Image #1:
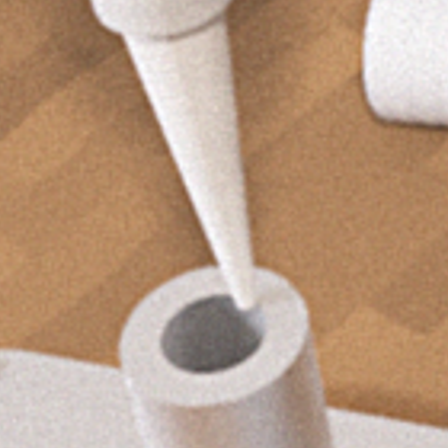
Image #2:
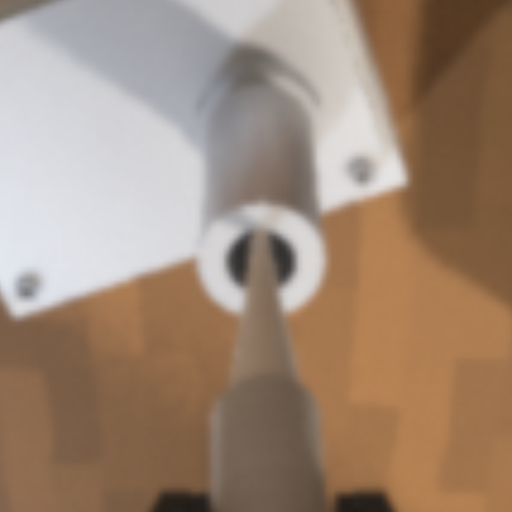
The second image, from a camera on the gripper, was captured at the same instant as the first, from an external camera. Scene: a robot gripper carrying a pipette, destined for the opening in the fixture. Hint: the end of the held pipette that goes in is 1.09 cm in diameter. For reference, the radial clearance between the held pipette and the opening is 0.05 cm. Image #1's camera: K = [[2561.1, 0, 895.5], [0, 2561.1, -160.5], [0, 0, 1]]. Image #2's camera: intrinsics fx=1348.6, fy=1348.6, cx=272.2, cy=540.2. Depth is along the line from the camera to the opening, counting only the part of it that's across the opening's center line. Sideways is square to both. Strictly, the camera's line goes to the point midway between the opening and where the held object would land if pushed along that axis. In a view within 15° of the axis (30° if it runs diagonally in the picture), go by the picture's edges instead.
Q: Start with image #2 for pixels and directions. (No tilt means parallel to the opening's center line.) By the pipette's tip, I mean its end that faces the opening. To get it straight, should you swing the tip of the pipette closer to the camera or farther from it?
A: farther

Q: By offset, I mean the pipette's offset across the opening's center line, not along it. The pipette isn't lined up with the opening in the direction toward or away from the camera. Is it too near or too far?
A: Too near
